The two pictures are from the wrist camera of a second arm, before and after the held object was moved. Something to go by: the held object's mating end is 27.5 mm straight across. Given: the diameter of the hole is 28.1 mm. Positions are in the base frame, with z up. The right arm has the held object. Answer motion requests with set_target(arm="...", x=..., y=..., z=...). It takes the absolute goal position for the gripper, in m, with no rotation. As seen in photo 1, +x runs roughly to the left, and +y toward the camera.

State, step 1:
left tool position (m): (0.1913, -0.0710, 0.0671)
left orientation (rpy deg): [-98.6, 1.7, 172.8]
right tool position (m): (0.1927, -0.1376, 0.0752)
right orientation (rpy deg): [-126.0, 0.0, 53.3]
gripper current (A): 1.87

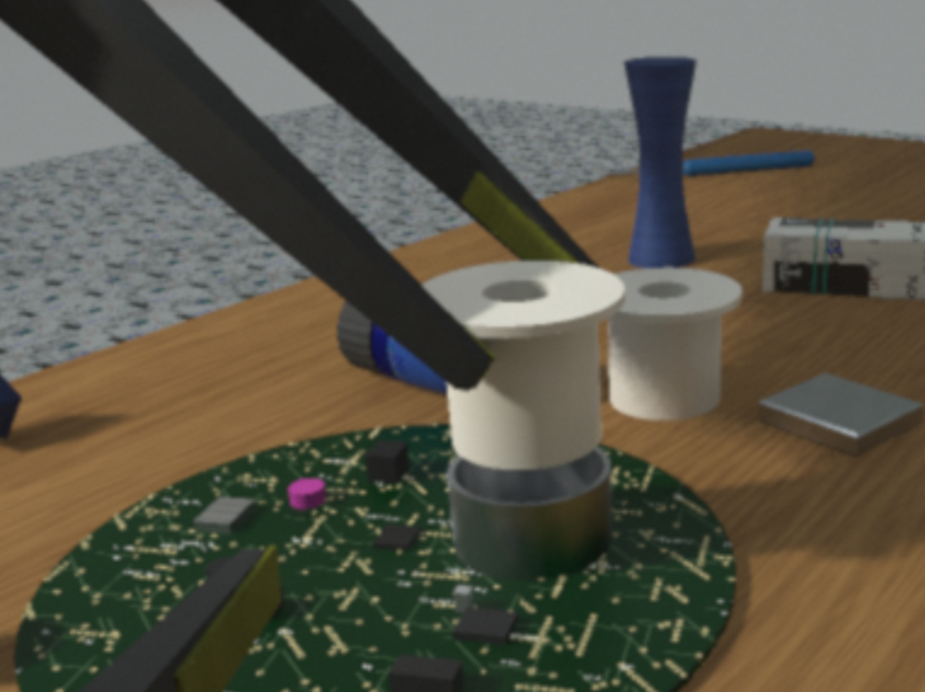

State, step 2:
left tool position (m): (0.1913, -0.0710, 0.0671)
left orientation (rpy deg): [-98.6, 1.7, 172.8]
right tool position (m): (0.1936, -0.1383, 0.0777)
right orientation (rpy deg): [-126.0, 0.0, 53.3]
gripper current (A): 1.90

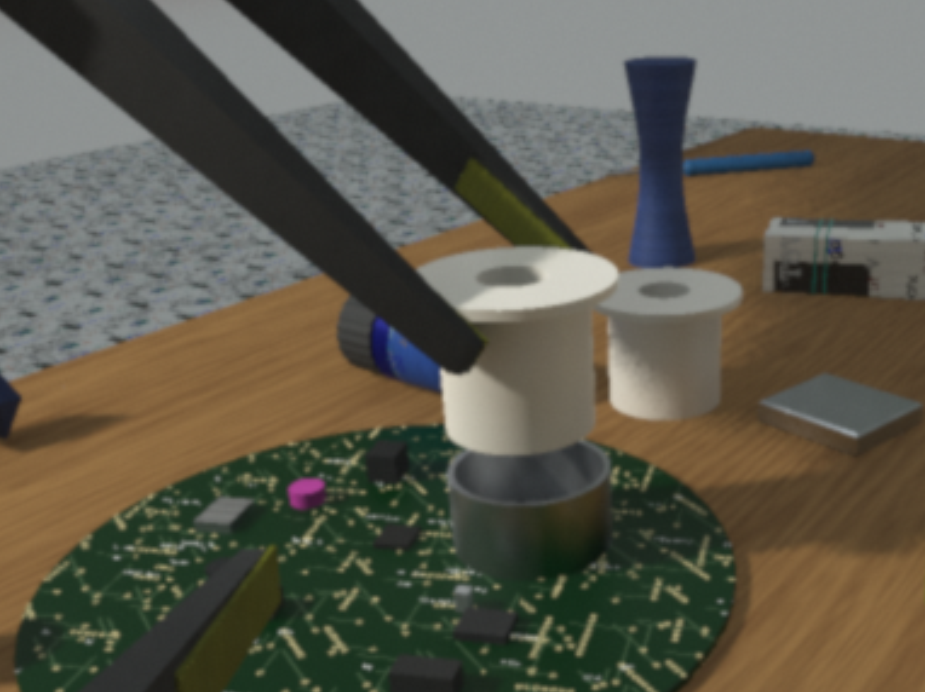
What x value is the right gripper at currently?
0.1936

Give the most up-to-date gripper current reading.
1.90 A

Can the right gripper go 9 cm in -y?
set_target(arm="right", x=0.1936, y=-0.2283, z=0.0777)

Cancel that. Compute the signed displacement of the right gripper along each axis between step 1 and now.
(0.0009, -0.0007, 0.0025)
